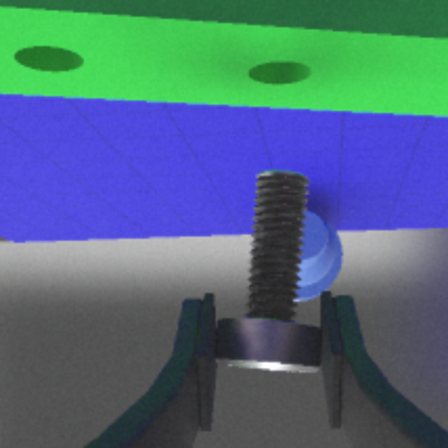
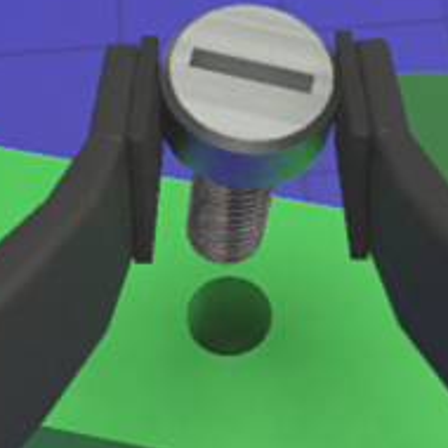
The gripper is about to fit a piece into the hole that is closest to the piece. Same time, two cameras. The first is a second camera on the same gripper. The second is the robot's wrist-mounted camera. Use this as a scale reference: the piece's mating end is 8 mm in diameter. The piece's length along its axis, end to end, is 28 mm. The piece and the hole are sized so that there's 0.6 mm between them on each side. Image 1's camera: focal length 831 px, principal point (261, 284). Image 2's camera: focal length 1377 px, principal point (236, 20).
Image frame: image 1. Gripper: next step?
Swing the piece's back end 6° to the right, pivoting on its leading end. Shift the piece 2 mm nearer to the camera. Then push it straight in.
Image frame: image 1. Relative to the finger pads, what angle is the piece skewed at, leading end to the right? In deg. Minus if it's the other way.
6
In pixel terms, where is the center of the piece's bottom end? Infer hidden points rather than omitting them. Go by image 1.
(283, 176)
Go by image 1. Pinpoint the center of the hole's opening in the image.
(280, 73)
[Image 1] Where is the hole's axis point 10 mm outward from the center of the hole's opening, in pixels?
(281, 140)
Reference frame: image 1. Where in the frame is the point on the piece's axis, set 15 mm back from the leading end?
(274, 278)
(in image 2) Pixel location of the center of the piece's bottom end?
(224, 231)
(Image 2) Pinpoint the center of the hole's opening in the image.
(229, 315)
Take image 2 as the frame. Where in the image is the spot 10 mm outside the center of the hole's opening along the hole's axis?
(226, 273)
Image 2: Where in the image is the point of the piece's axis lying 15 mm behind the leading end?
(238, 152)
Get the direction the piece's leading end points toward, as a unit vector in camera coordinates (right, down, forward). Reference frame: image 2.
[-0.09, 0.60, 0.80]
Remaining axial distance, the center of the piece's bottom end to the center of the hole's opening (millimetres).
15 mm
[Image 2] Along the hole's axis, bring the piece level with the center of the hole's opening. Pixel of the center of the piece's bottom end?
(228, 296)
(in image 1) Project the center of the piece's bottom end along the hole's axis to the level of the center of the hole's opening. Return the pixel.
(280, 78)
